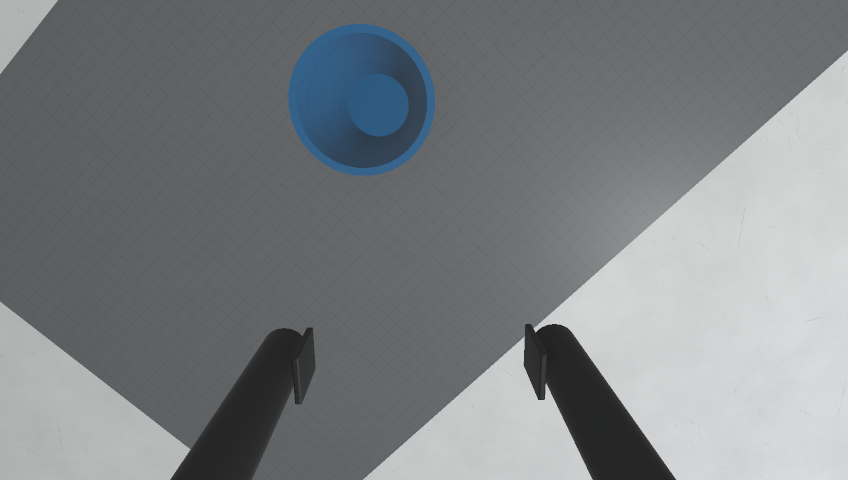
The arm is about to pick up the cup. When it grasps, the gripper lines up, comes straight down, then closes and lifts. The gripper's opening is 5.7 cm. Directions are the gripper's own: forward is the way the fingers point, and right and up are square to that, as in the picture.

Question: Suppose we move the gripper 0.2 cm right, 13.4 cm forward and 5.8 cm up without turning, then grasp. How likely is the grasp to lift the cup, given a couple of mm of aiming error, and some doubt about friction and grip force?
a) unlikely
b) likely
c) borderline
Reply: b

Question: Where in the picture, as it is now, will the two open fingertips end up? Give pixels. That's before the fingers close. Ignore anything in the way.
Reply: (362, 120) and (476, 119)

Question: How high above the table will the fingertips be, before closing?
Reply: 7.2 cm

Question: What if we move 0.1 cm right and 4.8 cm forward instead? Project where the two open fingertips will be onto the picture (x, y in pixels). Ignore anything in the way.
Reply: (342, 288) and (499, 286)

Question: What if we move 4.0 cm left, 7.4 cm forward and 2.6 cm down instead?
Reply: (257, 326) and (391, 324)

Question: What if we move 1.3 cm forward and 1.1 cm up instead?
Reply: (320, 294) and (516, 291)

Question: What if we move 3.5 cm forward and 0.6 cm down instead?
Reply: (335, 317) and (502, 314)

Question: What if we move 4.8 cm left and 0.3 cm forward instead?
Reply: (143, 345) and (349, 341)

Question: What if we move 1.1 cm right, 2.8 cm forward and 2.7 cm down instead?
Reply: (367, 383) and (536, 380)

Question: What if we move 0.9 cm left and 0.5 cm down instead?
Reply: (281, 366) and (489, 363)
